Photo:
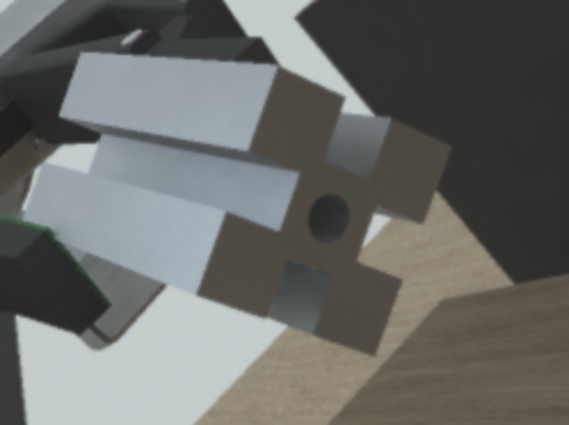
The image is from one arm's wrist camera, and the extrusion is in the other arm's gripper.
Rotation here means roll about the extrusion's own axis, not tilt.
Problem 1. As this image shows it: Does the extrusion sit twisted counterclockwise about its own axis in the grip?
yes

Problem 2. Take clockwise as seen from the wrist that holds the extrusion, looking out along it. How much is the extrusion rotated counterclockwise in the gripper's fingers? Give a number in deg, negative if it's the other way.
-30

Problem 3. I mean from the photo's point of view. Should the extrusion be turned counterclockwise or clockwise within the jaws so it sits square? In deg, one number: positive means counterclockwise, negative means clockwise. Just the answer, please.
-30

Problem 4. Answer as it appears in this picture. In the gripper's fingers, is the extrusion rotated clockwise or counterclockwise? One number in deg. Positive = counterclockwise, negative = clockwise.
30
